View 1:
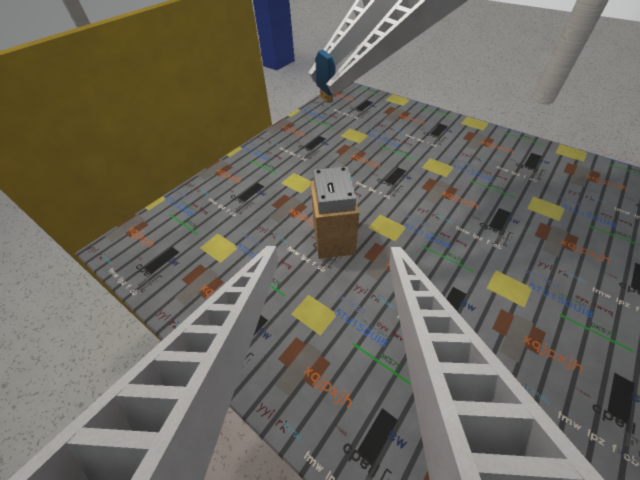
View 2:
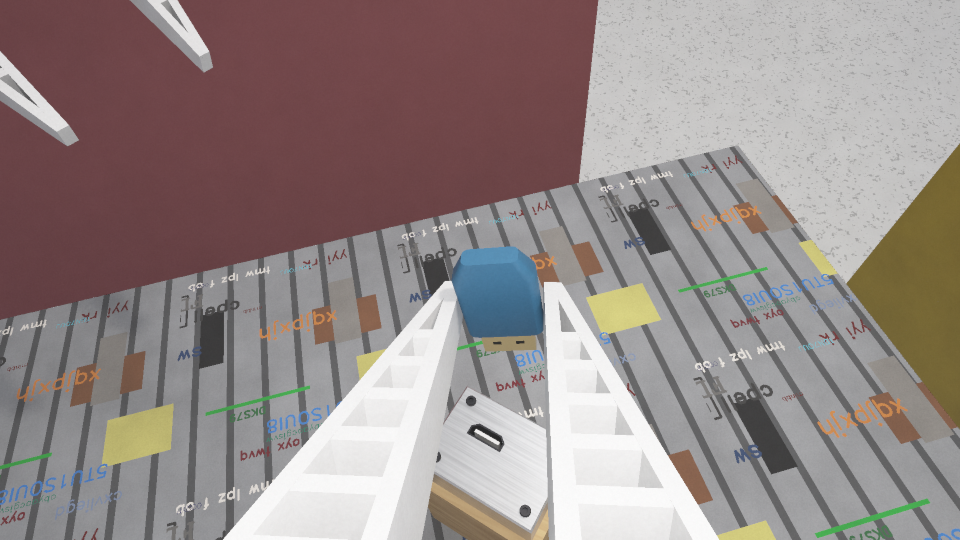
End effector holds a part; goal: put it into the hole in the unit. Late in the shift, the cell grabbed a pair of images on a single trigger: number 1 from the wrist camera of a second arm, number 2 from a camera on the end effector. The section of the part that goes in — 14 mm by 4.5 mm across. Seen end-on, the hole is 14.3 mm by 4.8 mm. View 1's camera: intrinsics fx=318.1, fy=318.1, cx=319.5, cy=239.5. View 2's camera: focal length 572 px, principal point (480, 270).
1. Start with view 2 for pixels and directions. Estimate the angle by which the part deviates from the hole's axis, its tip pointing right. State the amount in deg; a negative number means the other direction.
+6
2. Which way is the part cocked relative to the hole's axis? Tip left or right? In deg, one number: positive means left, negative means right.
-6
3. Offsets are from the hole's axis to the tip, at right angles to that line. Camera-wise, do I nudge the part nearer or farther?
farther
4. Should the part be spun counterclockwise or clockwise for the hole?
Clockwise
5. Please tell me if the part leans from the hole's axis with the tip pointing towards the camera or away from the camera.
towards
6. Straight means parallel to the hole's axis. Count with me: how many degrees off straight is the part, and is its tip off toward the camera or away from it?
5 degrees, toward the camera.
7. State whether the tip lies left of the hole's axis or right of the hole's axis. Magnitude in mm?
11.0 mm right
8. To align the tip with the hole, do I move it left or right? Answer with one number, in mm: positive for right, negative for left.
-11.0
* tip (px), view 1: (325, 99)
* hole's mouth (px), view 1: (330, 187)
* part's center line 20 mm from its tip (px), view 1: (325, 75)
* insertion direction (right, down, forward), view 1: [0.03, 0.64, 0.77]
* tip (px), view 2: (511, 344)
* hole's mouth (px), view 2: (486, 436)
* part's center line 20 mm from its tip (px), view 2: (500, 300)
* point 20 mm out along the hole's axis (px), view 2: (483, 417)
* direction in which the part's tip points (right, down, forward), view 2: [0.17, 0.64, 0.75]
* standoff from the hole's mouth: 86.7 mm
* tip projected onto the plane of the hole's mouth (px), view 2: (515, 448)
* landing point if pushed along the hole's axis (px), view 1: (327, 180)
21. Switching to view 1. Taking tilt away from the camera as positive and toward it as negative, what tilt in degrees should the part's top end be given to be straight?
+8°
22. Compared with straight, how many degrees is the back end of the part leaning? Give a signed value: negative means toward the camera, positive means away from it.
-8°
